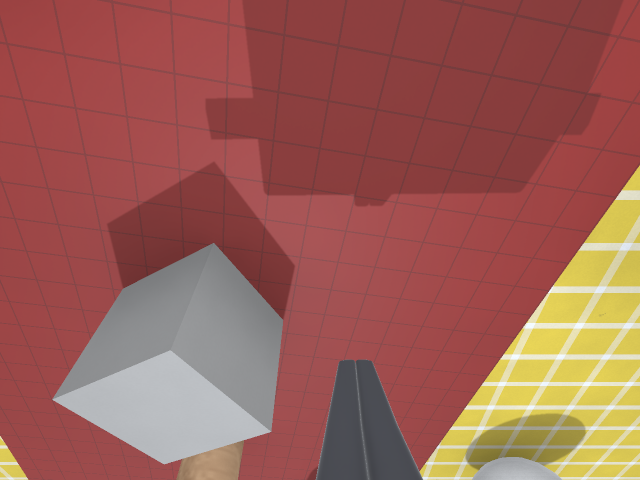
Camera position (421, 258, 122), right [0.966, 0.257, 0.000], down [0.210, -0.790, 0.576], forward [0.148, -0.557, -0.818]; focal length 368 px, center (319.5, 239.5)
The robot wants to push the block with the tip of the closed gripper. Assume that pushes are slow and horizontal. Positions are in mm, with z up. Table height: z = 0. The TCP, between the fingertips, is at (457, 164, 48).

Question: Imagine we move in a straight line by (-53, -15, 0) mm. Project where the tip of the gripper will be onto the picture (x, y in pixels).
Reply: (182, 364)

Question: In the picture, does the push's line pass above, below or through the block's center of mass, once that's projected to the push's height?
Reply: Above it

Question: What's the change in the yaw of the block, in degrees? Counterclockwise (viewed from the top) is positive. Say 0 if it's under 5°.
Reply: 19
